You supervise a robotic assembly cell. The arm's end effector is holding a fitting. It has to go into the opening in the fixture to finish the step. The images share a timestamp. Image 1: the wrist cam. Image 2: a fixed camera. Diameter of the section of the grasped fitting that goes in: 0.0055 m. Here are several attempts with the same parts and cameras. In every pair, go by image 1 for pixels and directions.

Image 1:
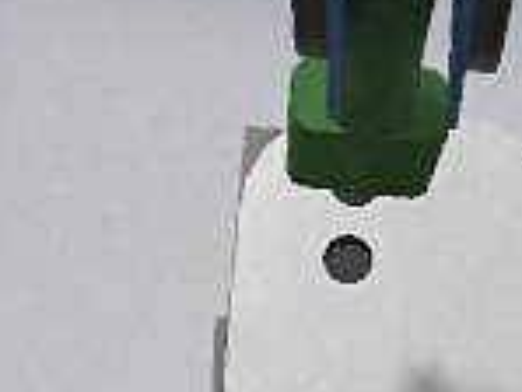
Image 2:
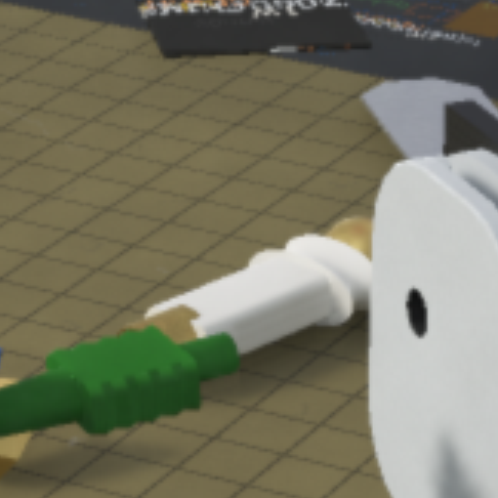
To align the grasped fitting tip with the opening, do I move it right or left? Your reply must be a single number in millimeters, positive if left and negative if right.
+1

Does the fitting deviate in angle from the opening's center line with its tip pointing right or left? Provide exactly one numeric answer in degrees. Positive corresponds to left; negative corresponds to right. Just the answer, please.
+4

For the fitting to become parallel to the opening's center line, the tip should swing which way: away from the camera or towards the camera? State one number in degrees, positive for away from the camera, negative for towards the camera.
-4

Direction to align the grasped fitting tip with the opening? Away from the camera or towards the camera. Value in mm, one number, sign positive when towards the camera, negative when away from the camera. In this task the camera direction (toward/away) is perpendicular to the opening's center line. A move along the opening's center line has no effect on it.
-1

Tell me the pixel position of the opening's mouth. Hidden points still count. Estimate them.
x=348, y=259

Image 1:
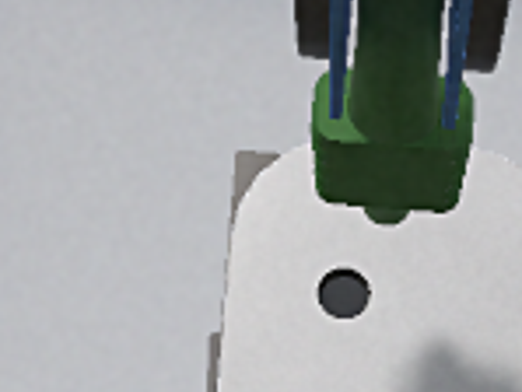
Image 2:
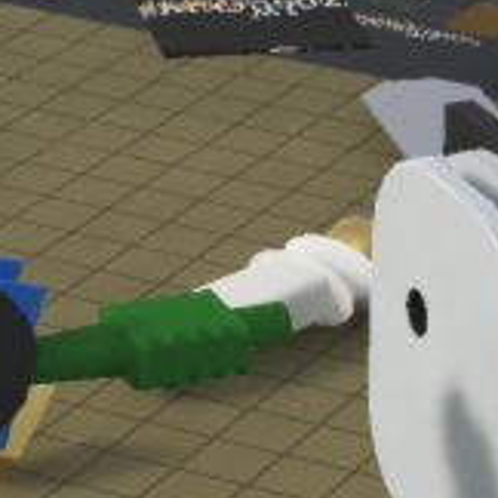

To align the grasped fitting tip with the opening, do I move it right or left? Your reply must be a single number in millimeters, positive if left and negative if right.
+5

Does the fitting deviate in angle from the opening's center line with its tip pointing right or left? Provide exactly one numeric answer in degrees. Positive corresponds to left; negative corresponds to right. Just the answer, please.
0

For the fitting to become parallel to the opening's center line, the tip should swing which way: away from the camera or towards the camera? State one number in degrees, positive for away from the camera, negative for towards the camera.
0

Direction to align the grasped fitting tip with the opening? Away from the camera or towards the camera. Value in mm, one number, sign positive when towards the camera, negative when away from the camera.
+4

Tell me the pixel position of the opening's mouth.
x=343, y=293

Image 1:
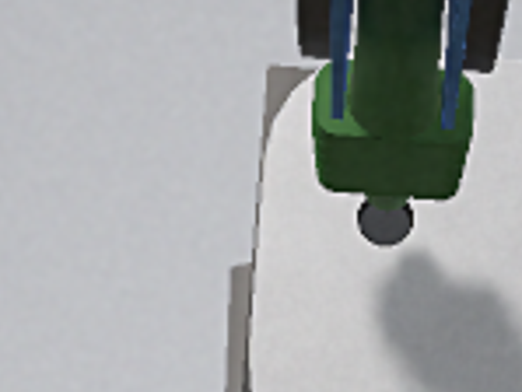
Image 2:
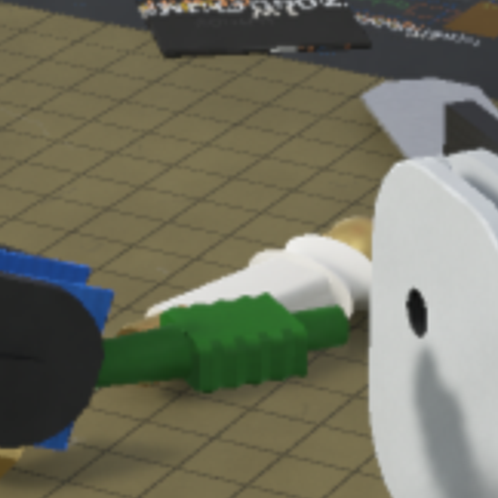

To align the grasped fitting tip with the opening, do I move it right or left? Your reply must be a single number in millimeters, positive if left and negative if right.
0

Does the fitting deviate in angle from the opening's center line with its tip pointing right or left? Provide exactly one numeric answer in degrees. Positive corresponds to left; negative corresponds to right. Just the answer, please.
0

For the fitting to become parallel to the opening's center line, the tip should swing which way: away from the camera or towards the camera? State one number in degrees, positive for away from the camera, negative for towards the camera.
0

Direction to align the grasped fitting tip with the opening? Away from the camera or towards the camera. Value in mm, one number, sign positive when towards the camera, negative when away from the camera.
0

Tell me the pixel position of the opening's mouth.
x=385, y=218
